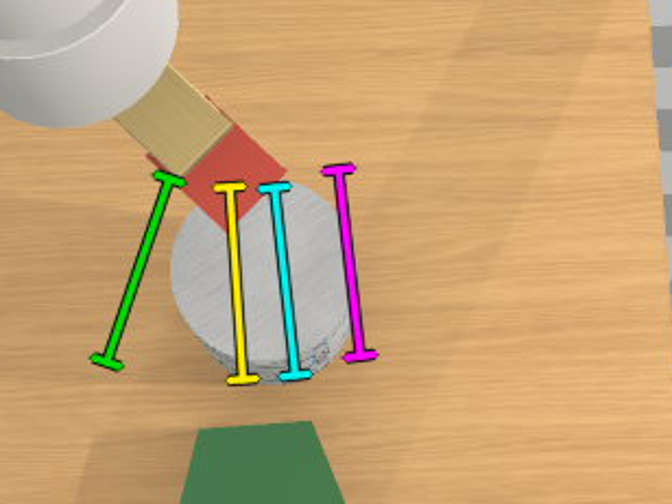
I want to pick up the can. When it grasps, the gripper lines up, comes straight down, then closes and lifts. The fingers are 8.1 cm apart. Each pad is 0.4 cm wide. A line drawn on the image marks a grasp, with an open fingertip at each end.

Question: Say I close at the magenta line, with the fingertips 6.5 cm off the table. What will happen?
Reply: It slips out as the fingers close.
